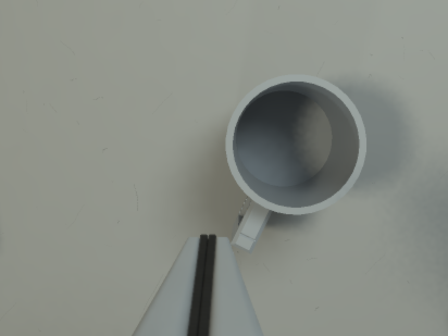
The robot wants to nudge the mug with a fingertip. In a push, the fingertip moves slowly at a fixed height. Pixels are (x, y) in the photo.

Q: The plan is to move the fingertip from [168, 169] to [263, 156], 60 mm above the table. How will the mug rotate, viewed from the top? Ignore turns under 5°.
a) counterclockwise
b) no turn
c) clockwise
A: b
